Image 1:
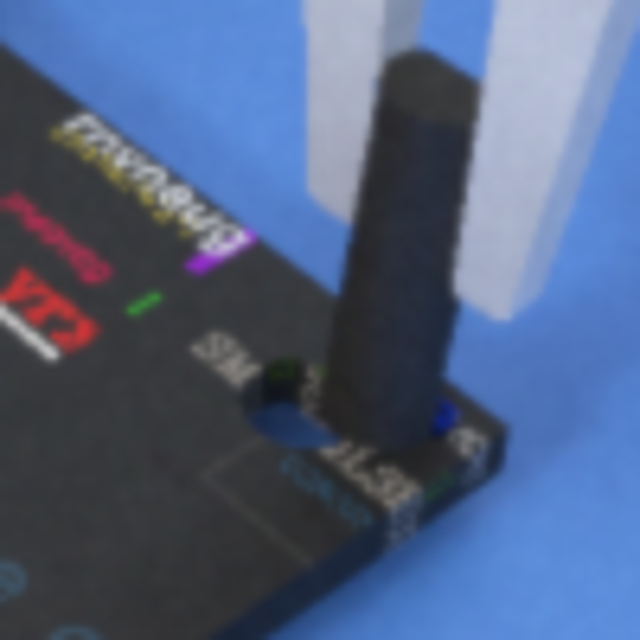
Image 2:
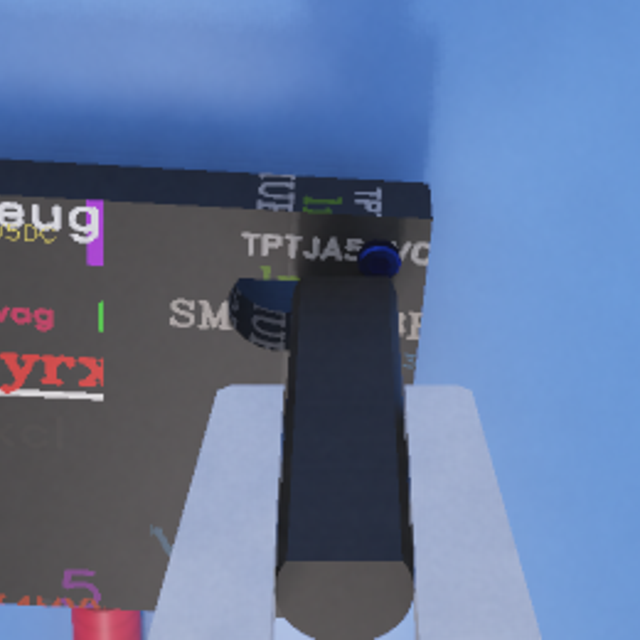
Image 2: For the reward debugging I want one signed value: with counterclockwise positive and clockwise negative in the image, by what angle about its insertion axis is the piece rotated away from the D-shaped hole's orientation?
3.9°
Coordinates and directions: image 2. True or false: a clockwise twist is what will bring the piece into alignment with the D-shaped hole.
True
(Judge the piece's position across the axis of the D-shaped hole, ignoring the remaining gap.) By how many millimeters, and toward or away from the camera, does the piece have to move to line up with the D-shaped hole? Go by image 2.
2.8 mm away from the camera.
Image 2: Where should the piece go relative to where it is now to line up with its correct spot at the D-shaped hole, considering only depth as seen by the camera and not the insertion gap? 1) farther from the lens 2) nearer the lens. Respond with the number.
1
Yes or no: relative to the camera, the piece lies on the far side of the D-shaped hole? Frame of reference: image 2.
No
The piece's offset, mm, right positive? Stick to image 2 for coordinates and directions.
6.8 mm
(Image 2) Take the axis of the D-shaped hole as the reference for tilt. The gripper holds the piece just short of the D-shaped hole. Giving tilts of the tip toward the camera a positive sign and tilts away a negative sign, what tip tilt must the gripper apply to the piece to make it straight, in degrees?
+4.7°
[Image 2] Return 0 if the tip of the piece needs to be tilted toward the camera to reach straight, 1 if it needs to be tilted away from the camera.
0
